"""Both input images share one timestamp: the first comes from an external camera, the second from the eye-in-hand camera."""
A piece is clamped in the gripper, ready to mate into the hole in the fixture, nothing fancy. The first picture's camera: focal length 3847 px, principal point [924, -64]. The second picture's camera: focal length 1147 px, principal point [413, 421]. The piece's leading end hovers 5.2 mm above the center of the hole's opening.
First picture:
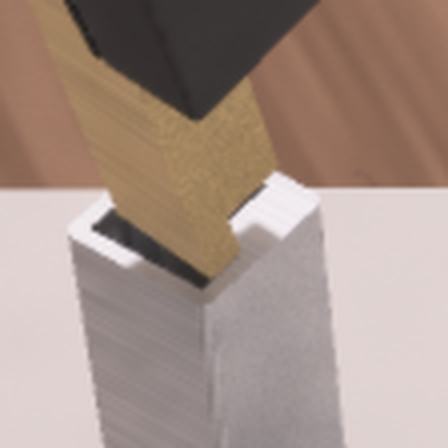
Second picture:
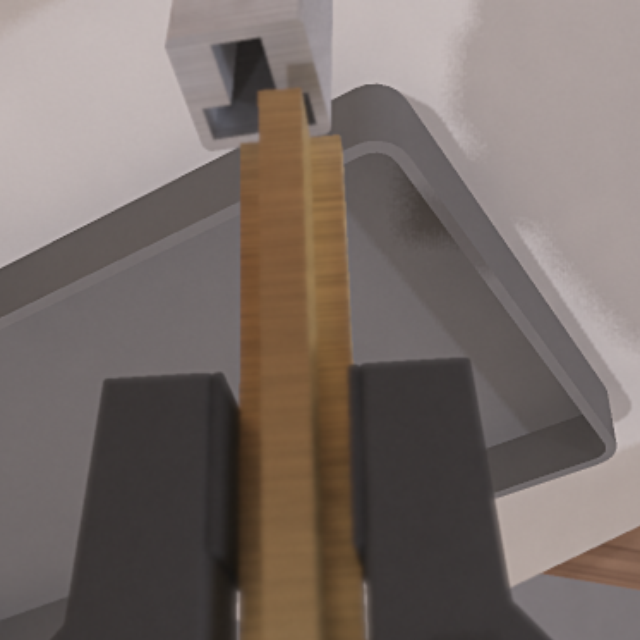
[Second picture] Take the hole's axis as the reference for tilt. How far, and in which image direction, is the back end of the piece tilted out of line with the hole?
4° to the right

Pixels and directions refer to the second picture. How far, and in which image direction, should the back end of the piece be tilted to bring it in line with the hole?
4° to the left

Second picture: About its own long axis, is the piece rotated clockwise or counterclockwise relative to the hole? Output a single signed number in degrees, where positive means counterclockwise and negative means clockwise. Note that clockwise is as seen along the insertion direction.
-6

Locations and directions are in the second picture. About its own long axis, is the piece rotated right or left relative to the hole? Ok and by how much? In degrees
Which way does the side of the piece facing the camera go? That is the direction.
right, 6°

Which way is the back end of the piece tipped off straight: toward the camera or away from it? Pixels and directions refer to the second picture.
The back end is tipped away from the camera.

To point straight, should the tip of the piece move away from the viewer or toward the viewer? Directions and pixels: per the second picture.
away

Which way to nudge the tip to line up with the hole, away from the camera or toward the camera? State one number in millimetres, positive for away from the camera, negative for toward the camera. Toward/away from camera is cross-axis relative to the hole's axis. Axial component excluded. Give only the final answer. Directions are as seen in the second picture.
-0.3
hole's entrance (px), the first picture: [194, 214]
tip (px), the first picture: [212, 199]
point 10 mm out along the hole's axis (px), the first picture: [182, 126]
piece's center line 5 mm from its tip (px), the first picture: [198, 163]
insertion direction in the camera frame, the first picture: [-0.03, 0.75, 0.66]
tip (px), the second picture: [287, 125]
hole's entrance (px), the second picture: [250, 88]
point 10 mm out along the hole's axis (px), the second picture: [245, 148]
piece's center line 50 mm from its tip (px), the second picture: [297, 576]
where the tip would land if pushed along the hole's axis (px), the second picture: [288, 94]
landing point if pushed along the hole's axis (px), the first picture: [218, 245]
